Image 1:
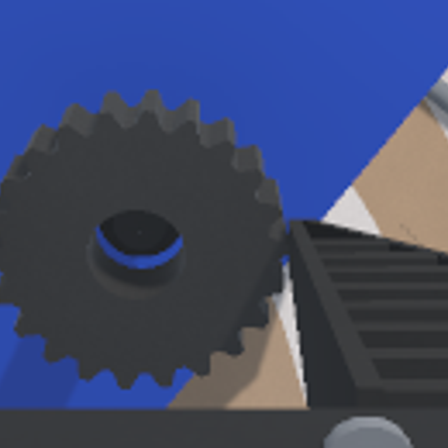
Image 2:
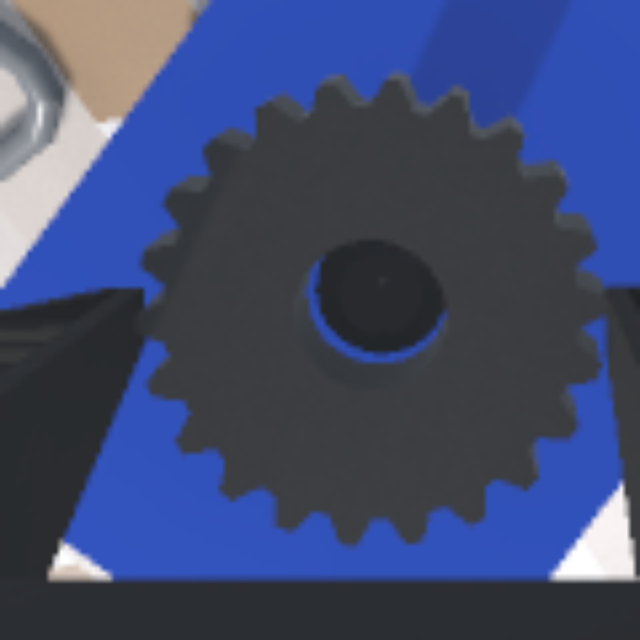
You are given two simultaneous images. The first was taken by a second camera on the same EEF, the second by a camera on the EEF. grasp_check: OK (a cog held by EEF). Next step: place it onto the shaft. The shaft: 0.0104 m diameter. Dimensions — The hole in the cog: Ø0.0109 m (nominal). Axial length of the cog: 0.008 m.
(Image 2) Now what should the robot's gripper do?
It's lined up and straight, so slide it straight on.
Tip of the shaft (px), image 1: [139, 224]
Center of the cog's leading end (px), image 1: [140, 226]
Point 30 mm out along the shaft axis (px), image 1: [118, 358]
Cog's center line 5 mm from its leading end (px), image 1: [138, 244]
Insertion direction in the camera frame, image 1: [0.01, -0.27, 0.96]
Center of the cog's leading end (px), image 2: [378, 293]
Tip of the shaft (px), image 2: [380, 293]
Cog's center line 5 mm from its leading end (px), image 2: [373, 306]
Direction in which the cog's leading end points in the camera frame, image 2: [0.02, -0.06, 1.00]
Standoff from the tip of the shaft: 0 mm
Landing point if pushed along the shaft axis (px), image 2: [378, 292]
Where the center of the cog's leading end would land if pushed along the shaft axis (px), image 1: [141, 225]
